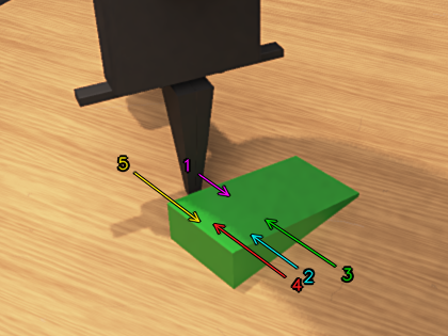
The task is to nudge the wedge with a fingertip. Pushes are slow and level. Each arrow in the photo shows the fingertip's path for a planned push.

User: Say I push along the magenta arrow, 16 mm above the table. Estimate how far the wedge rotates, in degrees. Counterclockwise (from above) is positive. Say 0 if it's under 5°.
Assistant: 0
